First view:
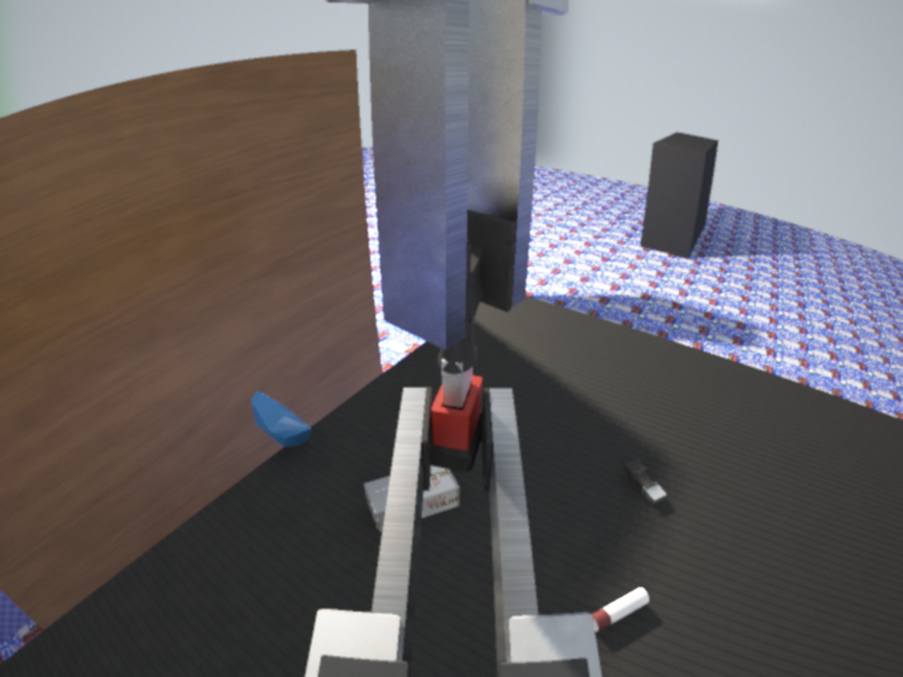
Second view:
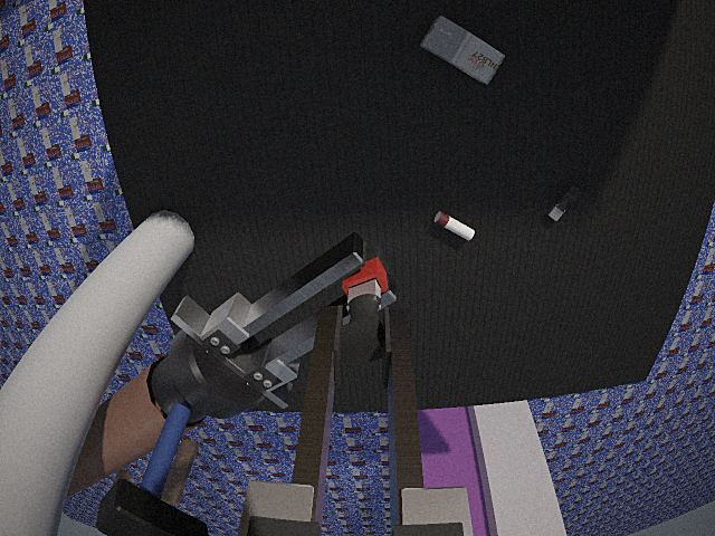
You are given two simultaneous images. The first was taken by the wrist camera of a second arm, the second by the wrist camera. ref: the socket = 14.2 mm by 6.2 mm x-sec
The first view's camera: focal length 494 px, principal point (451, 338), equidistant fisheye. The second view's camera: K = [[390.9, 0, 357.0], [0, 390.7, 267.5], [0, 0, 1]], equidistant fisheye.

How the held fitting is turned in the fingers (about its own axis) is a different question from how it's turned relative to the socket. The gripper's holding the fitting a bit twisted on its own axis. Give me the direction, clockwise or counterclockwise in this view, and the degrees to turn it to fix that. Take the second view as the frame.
Clockwise, 26°

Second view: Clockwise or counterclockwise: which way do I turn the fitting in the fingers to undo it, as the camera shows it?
clockwise
